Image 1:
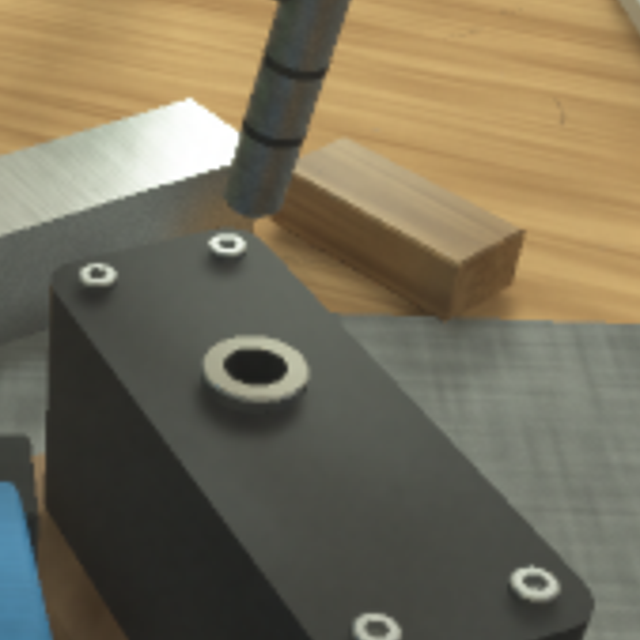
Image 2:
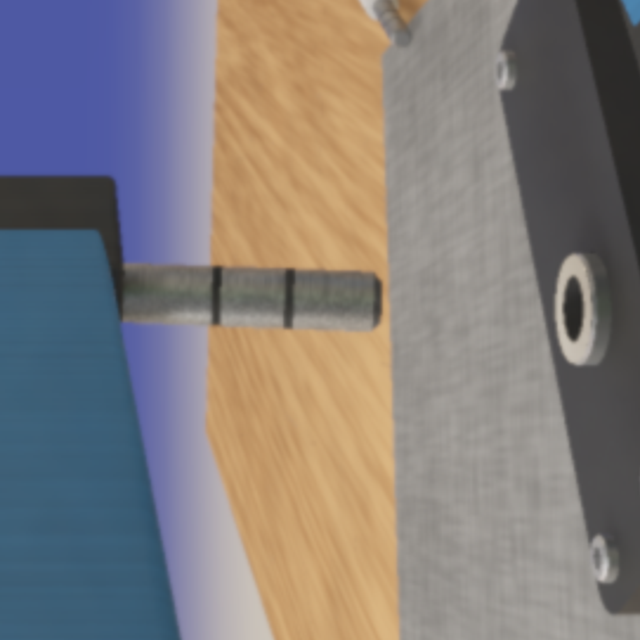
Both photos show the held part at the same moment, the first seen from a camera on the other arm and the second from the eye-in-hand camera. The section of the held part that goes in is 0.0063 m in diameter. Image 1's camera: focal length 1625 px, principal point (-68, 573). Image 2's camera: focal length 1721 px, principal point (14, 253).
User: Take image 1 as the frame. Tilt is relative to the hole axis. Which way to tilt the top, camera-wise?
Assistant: Away from the camera.

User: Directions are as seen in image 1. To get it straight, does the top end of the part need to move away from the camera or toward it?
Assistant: Away

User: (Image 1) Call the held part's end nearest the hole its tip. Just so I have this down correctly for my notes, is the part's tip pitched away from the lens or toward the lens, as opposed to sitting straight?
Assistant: Away

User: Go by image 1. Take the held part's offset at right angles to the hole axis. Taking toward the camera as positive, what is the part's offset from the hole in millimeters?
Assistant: 0.8 mm

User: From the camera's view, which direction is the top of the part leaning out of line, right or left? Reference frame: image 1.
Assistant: Right

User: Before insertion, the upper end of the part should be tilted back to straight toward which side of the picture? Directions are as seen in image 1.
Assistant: Left

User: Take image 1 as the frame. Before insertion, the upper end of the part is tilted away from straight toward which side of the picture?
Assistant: Right

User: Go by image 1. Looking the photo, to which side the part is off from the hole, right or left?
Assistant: Left

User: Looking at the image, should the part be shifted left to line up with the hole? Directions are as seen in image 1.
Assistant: No
